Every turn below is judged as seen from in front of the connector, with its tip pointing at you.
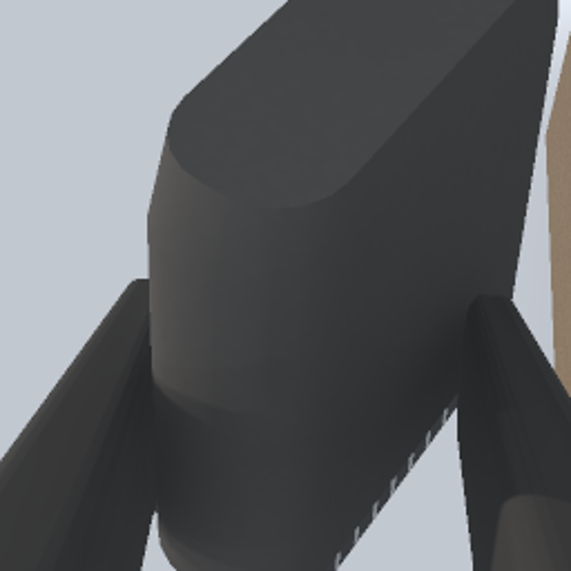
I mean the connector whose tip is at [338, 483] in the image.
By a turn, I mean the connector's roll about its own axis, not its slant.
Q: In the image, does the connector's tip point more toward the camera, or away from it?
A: Away

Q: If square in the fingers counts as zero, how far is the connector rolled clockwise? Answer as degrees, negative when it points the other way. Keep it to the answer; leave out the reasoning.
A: -32

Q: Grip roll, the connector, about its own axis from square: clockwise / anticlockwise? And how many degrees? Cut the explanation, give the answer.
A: Anticlockwise, 32°
